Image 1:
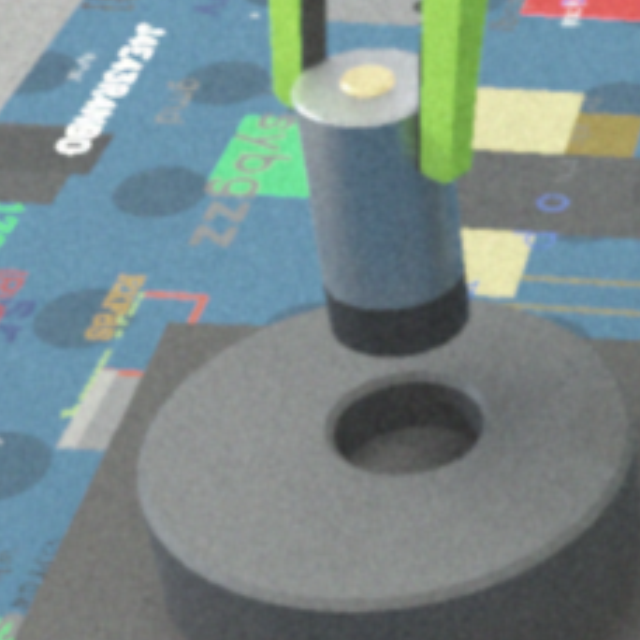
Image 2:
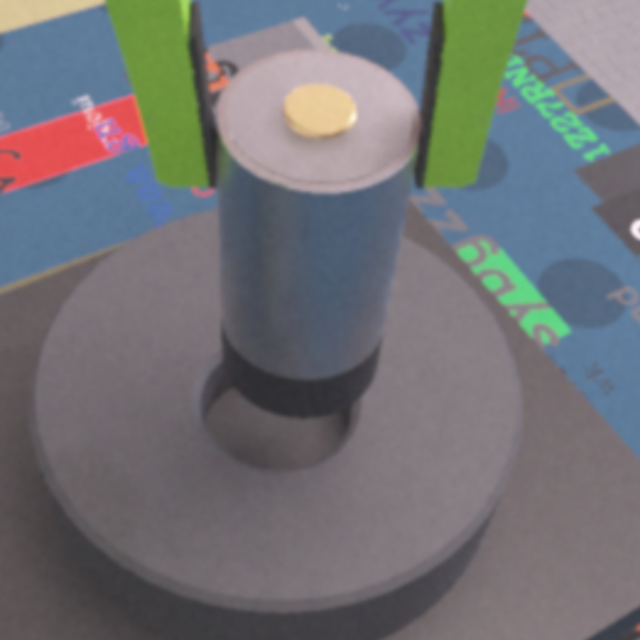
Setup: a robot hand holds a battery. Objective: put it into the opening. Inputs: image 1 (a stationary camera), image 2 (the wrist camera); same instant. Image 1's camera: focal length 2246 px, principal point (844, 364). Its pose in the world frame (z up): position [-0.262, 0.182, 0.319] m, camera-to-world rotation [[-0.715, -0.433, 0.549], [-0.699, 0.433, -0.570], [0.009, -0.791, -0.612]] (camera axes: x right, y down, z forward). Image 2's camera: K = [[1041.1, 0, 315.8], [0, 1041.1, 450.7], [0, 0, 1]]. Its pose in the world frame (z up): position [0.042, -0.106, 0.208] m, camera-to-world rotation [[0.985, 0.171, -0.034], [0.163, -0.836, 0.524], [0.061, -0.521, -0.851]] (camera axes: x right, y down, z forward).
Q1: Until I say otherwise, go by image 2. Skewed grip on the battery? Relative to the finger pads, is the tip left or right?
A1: left
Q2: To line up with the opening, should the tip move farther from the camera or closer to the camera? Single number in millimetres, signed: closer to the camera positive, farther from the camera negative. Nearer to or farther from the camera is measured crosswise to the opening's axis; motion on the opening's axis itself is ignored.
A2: -4.6
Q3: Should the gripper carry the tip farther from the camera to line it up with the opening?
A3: yes
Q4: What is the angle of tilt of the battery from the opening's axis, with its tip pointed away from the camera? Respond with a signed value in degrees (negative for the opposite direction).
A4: 0
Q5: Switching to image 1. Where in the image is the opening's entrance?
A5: (408, 421)
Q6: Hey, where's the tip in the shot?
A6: (400, 317)
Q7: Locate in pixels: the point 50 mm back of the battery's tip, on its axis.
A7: (368, 84)
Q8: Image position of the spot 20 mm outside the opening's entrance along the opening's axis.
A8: (396, 337)
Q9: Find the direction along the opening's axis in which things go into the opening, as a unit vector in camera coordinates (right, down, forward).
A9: [-0.01, 0.79, 0.61]
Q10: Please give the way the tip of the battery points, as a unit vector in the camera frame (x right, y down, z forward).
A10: [-0.01, 0.79, 0.61]
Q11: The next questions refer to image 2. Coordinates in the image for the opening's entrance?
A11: (276, 399)
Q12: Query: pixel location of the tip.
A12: (300, 354)
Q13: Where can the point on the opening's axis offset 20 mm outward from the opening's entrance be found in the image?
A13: (280, 332)
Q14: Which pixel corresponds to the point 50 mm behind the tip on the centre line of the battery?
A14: (319, 115)
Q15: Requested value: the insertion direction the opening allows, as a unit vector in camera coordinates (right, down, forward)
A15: [-0.06, 0.52, 0.85]
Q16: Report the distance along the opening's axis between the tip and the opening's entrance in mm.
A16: 20.4 mm
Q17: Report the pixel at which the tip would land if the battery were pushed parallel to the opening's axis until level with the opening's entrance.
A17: (294, 421)
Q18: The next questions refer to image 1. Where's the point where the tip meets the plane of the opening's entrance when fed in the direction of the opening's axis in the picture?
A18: (412, 402)
